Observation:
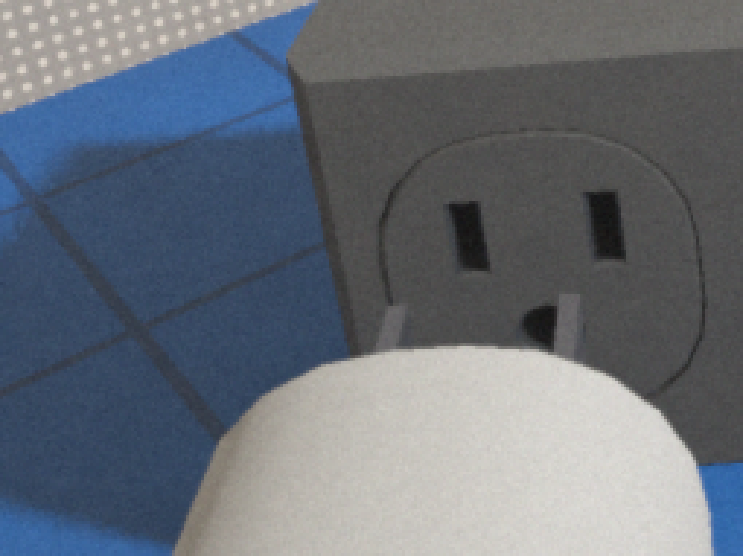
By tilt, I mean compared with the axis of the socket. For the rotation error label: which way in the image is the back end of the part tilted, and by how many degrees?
Right, 2°
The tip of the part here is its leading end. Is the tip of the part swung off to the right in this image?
No.
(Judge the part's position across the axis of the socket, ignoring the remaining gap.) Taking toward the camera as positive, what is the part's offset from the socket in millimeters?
7 mm
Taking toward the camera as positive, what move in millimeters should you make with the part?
-7 mm
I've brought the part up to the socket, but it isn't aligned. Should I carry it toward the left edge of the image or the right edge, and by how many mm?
The right edge, 2 mm
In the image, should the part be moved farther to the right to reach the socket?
Yes
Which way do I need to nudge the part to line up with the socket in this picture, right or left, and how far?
Right, 2 mm
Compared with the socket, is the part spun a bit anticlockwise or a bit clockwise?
clockwise
